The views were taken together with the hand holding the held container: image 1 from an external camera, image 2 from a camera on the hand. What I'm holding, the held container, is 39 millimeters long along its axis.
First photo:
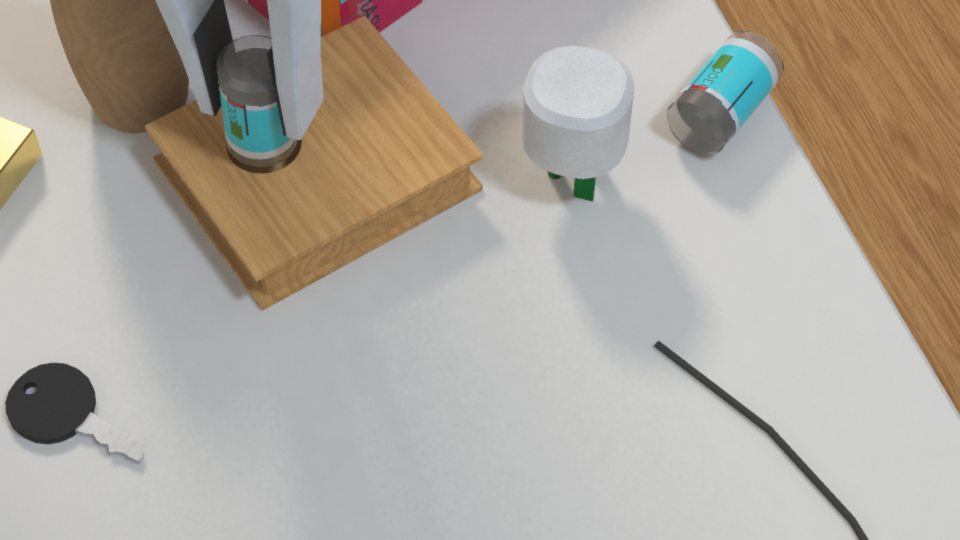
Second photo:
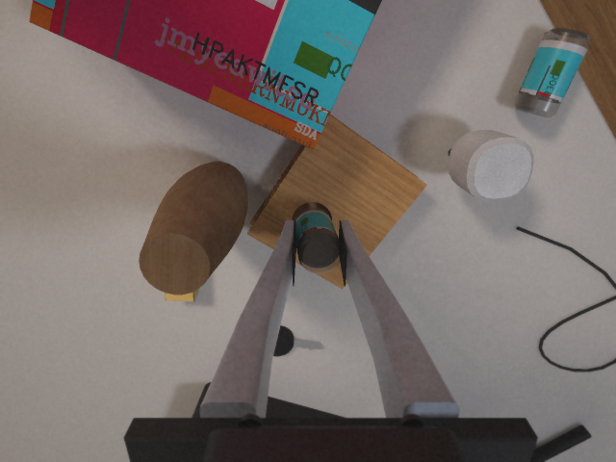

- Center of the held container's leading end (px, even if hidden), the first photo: [262, 142]
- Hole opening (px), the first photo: [263, 143]
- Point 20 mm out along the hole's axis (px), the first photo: [257, 101]
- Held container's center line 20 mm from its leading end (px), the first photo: [258, 101]
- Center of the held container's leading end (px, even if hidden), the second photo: [312, 224]
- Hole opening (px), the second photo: [312, 221]
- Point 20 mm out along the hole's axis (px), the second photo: [314, 235]
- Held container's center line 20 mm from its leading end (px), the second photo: [316, 238]
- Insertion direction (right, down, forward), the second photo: [-0.05, -0.39, 0.92]
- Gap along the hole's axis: 2 mm
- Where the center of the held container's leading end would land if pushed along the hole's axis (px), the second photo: [312, 223]
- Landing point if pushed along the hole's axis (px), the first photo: [262, 145]

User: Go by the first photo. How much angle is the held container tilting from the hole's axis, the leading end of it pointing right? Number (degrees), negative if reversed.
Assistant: -2

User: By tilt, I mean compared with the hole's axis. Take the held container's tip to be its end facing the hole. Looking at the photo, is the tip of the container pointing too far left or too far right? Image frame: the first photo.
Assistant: It's pointing too far left.

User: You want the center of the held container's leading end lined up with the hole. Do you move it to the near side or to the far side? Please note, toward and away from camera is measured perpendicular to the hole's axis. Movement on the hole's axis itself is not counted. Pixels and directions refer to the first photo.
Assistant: Far side

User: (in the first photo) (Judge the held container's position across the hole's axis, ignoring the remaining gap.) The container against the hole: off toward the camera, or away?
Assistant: toward the camera

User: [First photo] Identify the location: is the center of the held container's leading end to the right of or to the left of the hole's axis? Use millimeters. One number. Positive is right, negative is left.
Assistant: -1

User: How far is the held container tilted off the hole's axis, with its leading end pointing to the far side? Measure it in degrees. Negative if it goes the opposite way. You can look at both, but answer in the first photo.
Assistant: 2

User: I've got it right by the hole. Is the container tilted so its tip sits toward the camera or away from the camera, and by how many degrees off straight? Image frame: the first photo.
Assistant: Tip away from the camera, 2°
